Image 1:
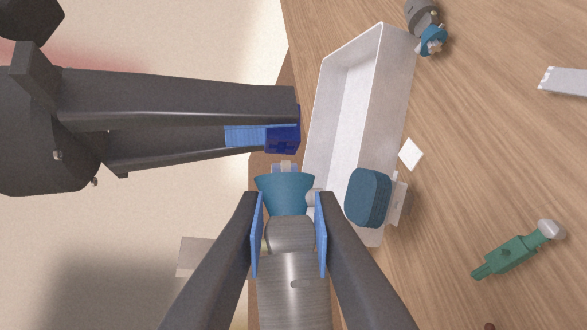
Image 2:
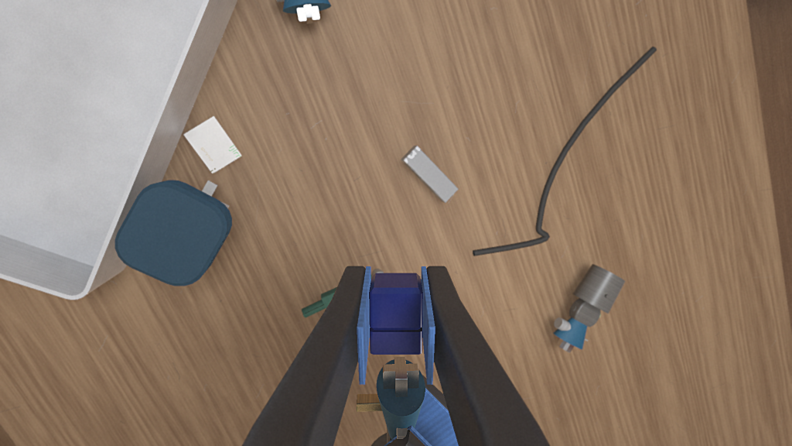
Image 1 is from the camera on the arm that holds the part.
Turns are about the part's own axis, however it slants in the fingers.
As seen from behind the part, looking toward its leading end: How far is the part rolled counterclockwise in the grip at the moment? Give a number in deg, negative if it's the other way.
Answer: -10

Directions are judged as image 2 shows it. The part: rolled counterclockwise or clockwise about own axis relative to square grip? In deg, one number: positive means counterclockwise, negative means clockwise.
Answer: 10

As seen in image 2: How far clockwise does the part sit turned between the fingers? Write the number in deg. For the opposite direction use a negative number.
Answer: -10

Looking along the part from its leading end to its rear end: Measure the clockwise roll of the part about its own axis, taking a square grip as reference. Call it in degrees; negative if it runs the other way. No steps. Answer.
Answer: -10

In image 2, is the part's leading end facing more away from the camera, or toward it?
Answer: toward
